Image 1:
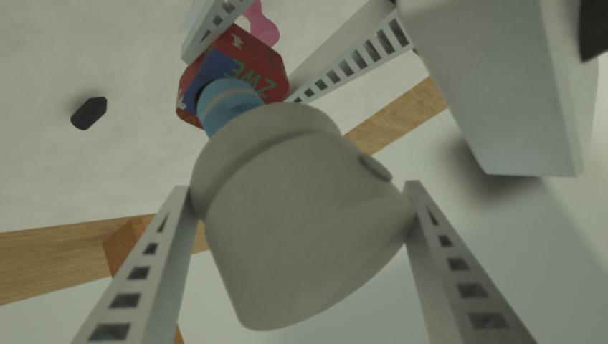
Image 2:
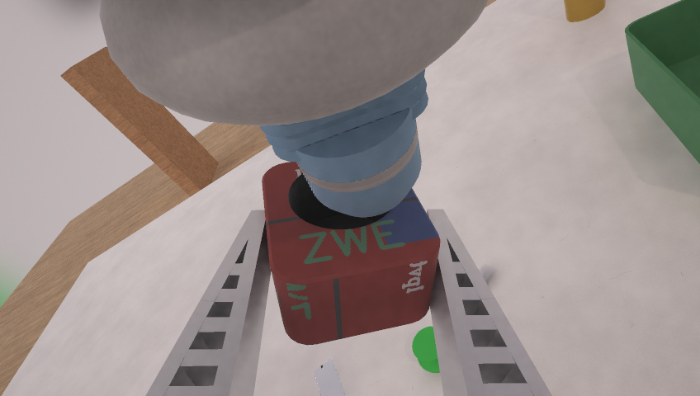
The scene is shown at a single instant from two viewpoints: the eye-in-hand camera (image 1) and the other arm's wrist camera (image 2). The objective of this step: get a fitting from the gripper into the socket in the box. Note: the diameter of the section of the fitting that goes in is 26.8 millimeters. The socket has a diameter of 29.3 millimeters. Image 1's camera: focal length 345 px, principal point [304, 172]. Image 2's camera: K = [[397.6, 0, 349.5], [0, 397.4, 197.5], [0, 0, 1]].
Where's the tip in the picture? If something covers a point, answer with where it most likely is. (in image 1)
[223, 99]
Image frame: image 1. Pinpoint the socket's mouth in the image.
[225, 106]
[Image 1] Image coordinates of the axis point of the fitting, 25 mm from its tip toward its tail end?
[244, 132]
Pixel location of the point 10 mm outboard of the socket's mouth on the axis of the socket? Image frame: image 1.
[226, 119]
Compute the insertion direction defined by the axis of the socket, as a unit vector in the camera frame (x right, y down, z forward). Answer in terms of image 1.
[-0.17, -0.71, 0.68]
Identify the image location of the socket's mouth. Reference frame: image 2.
[342, 191]
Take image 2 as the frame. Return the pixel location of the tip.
[368, 181]
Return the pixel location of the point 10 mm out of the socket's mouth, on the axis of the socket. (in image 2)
[341, 160]
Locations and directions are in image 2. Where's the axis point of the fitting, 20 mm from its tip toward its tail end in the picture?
[349, 122]
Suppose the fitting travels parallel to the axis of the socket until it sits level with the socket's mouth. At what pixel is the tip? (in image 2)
[368, 204]
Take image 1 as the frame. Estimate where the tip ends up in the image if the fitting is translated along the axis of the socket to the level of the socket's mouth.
[223, 90]
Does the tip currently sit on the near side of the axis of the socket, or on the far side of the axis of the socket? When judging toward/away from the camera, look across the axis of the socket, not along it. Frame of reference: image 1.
near side
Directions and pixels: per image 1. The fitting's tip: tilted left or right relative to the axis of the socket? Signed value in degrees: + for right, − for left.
-19
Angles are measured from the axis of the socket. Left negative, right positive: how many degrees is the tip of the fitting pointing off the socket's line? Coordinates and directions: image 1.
-19°
